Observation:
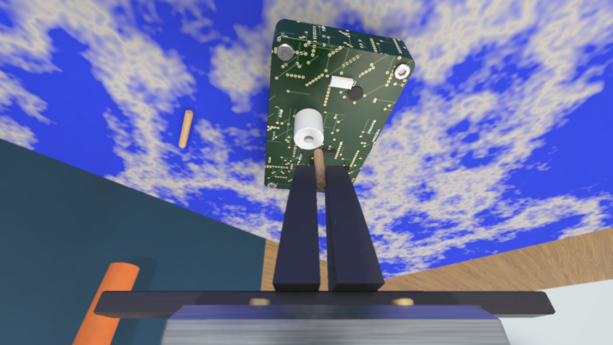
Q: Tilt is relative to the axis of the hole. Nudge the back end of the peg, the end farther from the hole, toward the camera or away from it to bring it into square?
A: Away from it
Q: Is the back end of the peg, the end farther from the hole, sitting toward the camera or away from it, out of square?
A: Toward the camera
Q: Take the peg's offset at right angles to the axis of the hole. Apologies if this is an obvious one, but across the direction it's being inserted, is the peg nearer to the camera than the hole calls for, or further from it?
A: further
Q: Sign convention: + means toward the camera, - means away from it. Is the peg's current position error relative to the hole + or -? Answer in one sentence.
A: The error is -.
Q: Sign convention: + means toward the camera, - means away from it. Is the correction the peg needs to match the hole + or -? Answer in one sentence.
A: The correction is +.
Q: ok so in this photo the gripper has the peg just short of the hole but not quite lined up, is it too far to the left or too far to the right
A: too far to the right
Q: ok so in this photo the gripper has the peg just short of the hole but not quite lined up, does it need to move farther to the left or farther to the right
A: farther to the left
